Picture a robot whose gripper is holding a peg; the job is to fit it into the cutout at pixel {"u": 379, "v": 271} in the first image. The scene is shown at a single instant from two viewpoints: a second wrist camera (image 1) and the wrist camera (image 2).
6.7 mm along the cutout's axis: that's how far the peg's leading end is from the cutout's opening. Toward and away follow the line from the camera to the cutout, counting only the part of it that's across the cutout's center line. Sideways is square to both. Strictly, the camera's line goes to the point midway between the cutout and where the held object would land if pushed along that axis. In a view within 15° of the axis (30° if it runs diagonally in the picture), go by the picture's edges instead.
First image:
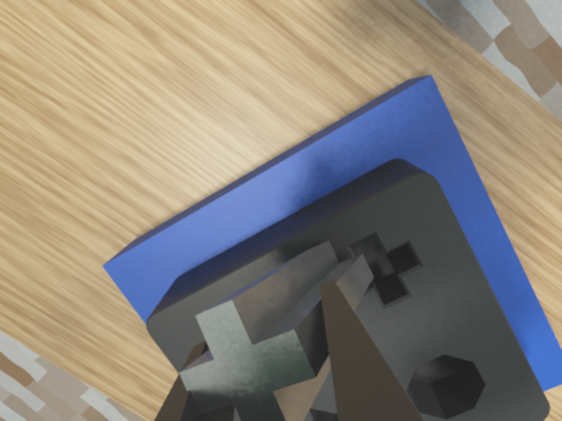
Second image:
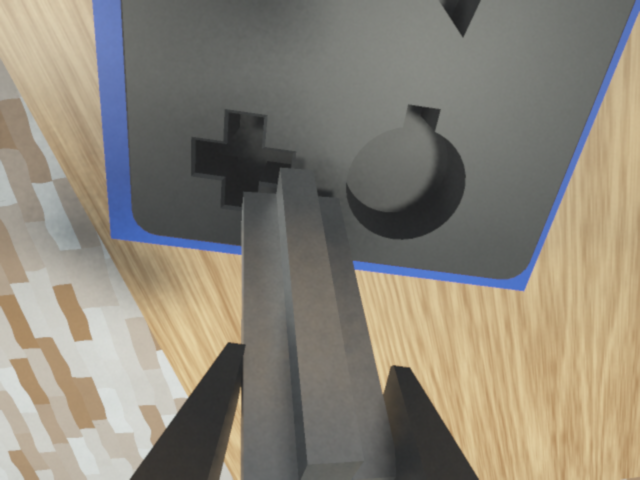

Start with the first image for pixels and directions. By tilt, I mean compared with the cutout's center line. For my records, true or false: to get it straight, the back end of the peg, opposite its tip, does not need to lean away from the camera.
False

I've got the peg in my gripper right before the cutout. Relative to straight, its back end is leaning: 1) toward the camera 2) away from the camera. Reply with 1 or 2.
1

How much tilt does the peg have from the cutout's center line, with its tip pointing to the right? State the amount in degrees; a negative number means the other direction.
13

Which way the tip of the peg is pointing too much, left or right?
It points too much to the right.

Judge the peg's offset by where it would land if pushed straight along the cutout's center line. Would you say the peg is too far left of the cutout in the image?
Yes

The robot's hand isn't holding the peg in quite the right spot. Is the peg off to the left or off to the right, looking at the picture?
It's off to the left.
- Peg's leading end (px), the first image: [334, 279]
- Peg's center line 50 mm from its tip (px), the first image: [288, 327]
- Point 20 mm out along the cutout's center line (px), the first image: [390, 296]
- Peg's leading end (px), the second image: [290, 206]
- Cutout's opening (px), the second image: [242, 164]
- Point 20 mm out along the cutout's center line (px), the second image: [229, 187]
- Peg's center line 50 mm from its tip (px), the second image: [306, 359]
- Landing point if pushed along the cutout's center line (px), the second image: [291, 198]
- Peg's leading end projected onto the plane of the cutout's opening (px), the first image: [332, 271]
